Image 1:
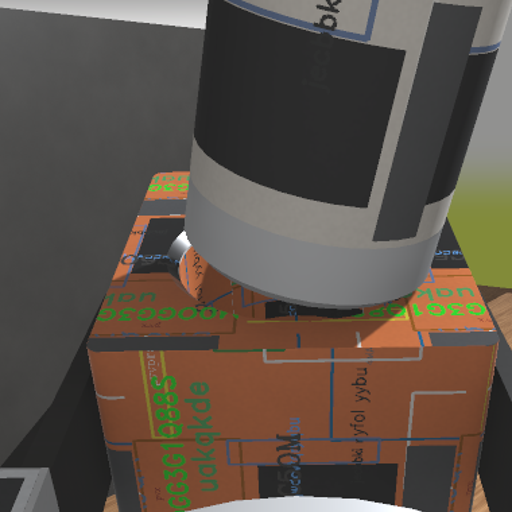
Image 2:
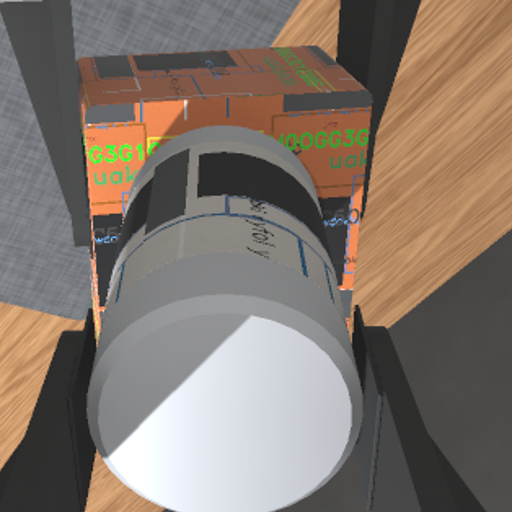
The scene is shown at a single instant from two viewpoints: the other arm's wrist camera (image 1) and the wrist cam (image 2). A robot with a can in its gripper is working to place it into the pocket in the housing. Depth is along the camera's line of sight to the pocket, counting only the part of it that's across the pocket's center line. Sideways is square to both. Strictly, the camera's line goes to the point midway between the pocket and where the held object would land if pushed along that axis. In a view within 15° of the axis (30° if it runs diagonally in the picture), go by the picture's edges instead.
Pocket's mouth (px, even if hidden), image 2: (224, 235)
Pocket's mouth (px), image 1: (298, 251)
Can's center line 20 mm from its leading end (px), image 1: (328, 140)
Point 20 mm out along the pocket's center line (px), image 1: (297, 147)
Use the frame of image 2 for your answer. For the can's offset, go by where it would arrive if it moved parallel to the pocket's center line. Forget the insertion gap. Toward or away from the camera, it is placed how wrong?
Too much toward the camera
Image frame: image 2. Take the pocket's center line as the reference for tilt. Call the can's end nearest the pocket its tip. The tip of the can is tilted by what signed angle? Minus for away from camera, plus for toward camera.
-4.4°
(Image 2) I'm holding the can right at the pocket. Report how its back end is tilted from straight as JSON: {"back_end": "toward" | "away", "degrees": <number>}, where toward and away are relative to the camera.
{"back_end": "toward", "degrees": 4.4}
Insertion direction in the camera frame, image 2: [-0.17, -0.56, 0.81]
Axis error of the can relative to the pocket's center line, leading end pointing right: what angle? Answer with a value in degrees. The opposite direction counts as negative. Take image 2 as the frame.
9.8
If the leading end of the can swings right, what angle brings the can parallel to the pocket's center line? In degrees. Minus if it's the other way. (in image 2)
-9.8
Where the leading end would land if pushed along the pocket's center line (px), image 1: (306, 267)
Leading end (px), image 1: (306, 248)
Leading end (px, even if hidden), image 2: (222, 217)
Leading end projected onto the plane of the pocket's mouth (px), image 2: (219, 210)
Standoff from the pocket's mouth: 3.8 mm
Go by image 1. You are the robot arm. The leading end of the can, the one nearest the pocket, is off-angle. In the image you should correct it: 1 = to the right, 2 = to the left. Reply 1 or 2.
1
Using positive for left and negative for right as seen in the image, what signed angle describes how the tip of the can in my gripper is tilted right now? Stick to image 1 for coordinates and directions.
10.8°
